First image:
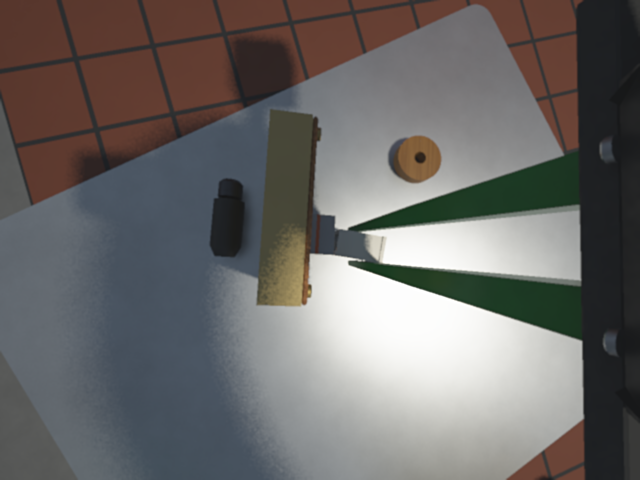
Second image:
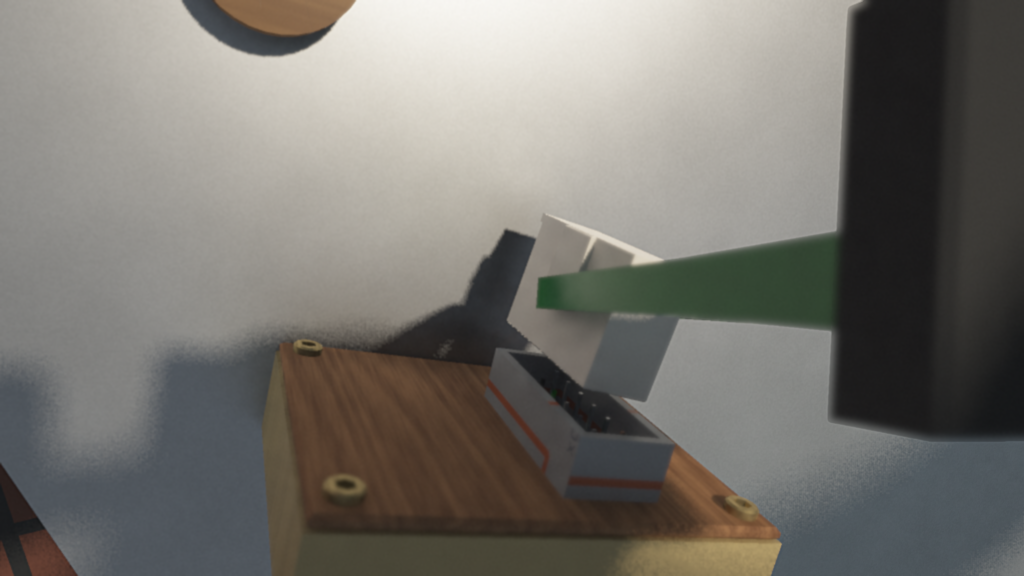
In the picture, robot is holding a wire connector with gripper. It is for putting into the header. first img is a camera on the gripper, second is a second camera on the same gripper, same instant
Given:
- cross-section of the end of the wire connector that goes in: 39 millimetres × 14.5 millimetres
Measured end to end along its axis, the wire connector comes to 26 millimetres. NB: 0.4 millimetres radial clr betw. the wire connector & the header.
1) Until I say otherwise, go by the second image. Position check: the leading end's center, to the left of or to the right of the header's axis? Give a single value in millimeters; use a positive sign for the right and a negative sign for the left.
-3.0
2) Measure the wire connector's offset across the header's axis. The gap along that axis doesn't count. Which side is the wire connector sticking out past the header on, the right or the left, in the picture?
left
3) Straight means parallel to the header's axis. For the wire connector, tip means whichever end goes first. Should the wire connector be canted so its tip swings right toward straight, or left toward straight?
Right
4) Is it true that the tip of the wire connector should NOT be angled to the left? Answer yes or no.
yes
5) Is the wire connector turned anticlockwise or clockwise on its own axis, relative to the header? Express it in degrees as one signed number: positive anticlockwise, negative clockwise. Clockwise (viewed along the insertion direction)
1
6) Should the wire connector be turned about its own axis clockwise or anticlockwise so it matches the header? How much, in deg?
1° clockwise
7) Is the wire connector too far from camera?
Yes
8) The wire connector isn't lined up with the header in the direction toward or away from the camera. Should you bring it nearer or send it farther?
Nearer
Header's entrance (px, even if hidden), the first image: (328, 238)
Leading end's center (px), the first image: (332, 242)
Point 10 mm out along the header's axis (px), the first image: (345, 239)
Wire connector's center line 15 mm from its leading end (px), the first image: (355, 246)
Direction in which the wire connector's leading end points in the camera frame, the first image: [-0.98, -0.17, -0.11]
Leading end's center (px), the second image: (569, 358)
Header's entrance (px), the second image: (576, 390)
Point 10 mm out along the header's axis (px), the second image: (589, 343)
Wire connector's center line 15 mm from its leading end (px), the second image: (594, 292)
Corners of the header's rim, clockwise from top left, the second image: (507, 351), (568, 359), (660, 438), (585, 432)
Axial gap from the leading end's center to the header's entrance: 3.5 mm
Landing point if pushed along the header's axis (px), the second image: (565, 373)
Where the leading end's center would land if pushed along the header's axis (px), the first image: (326, 242)
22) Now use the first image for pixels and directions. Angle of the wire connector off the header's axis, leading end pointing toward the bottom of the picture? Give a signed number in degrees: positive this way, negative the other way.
-6
